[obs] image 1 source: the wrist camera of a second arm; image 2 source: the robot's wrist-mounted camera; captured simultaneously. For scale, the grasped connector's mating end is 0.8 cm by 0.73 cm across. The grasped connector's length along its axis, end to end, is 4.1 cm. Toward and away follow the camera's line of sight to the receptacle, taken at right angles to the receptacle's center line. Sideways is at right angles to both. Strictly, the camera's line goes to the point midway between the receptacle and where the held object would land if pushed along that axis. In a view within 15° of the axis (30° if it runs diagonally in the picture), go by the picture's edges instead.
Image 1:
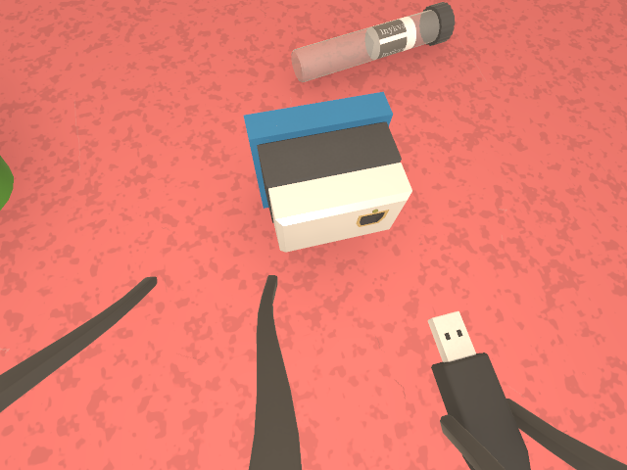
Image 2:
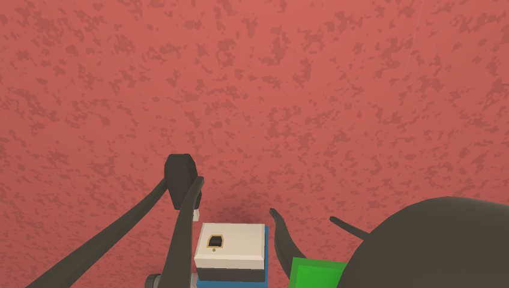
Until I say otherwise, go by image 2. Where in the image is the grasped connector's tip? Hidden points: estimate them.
(192,216)
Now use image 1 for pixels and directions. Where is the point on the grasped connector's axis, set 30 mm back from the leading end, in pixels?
(485,430)
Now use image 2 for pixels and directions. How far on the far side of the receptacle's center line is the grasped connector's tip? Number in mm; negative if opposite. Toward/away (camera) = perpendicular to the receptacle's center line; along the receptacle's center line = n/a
-5.7
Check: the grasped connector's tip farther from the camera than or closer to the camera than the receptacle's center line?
closer
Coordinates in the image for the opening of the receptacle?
(215,241)
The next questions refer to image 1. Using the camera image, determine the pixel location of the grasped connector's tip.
(441,316)
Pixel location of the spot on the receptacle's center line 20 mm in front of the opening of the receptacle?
(389,272)
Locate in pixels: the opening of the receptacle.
(371,219)
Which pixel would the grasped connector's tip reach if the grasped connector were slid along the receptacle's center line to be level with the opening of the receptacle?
(397,202)
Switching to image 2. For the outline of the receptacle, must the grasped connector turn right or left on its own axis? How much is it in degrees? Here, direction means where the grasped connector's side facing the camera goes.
left, 2°
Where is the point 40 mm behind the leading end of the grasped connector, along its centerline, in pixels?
(178,161)
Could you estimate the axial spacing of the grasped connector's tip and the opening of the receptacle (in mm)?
37.9 mm
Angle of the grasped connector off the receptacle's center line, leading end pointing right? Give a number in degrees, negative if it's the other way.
0
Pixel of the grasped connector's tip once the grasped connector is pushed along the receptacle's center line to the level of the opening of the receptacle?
(202,253)
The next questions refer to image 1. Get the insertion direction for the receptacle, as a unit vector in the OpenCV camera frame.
[-0.24, -0.90, 0.36]
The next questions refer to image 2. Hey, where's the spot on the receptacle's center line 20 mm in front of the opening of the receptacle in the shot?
(212,222)
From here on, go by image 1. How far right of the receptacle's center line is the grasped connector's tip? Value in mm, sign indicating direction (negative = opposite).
10.1
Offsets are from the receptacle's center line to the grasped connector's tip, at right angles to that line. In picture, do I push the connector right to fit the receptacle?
No
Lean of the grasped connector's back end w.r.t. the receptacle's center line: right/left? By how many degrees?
0°
